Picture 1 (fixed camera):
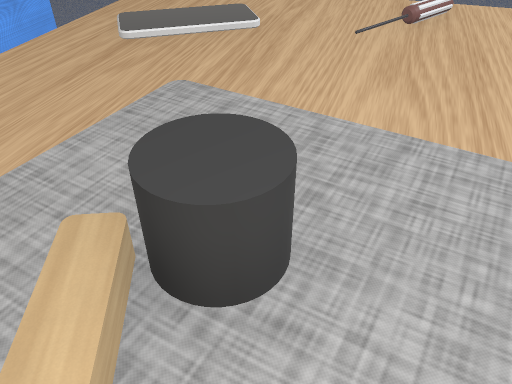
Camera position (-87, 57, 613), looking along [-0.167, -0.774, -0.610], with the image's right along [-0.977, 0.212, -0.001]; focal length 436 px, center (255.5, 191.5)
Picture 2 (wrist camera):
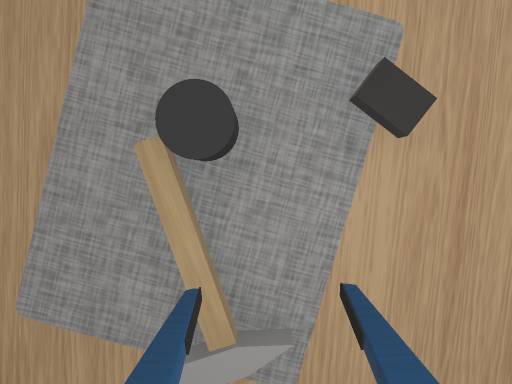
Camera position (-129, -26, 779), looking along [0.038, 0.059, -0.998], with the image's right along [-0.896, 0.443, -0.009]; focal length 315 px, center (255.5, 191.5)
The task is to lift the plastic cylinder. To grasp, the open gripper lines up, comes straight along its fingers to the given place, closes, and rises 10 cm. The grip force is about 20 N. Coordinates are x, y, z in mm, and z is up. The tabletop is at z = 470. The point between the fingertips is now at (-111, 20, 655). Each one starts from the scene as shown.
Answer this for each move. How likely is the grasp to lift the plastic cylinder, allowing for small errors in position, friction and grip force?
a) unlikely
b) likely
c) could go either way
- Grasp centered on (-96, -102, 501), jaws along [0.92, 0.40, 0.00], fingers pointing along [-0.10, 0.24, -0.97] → c
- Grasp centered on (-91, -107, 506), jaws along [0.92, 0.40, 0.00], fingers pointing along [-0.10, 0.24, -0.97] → a
